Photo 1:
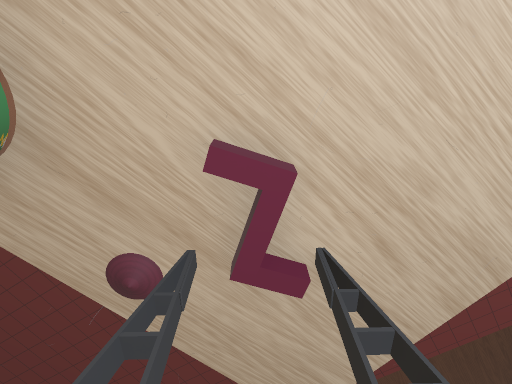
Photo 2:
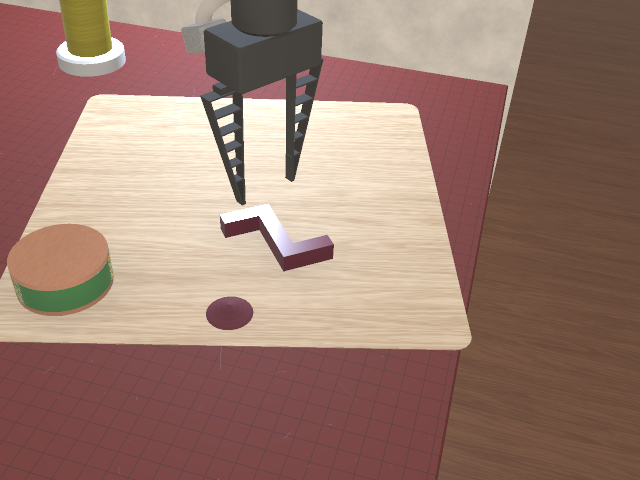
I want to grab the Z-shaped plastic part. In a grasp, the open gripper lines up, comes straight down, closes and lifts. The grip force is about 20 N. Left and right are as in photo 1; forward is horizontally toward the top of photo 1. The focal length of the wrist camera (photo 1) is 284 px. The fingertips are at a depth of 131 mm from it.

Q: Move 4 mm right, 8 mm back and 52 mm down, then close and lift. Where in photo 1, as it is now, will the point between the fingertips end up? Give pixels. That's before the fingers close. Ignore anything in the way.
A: (261, 221)

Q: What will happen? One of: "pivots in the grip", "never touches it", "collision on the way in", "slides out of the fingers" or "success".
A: success

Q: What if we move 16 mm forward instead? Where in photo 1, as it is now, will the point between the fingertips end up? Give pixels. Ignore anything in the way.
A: (255, 226)

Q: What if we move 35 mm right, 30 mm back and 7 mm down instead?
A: (322, 297)

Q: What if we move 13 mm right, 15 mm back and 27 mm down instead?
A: (278, 251)

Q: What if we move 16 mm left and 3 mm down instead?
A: (222, 253)
